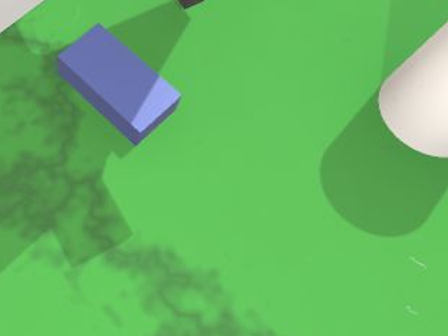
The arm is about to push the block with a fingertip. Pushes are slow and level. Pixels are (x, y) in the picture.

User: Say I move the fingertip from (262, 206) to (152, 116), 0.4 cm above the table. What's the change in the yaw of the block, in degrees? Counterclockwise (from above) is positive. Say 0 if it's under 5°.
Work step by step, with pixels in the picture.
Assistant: In the picture, it goes mostly left.
The center of mass is at (116, 83).
The push's line passes through the center of mass.
Pushing left, through the center of mass, slides it with almost no turn.
Answer: 0
